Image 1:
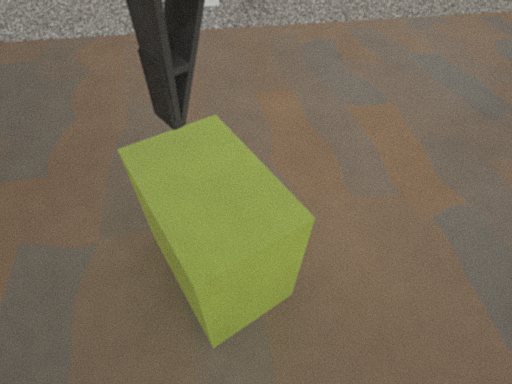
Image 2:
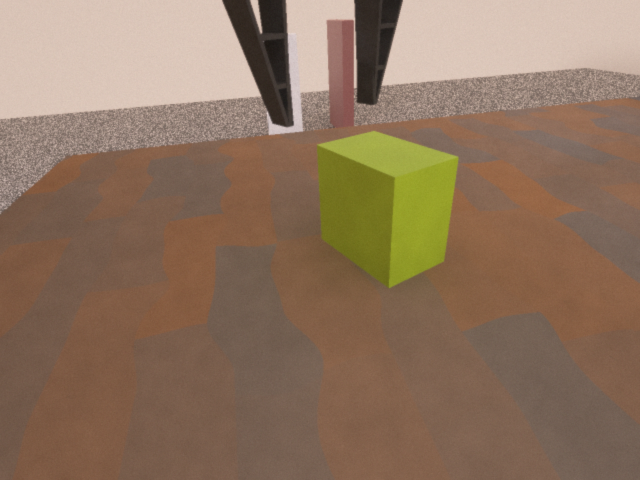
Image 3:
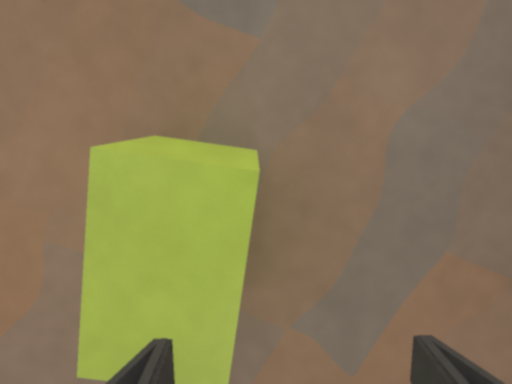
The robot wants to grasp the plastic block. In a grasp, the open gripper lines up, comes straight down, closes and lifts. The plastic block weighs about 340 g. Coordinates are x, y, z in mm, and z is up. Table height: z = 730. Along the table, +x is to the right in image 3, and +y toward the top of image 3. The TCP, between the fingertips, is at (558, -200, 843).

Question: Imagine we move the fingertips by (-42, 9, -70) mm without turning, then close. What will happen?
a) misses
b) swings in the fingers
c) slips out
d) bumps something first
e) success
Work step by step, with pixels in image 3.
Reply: Open fingertips: (111, 244) and (254, 242)
Their height above the table: 43 mm
Way in: clear.
The fingers overlap it by 38 mm from their tips.
Width at the pads: 57 mm
Once gripped, the pads press on it about 10° from head-on.
Weight: about 340 g
Center of mass: (184, 241), 1 mm horizontally from the middle of where it's gripped
The pads can hold that.
Answer: e
